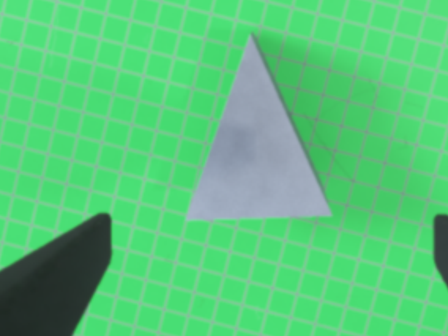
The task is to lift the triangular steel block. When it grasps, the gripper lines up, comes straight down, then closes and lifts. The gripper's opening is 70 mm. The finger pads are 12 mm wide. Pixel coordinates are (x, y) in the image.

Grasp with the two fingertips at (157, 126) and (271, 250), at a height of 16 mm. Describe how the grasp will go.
It slips out as the fingers close.
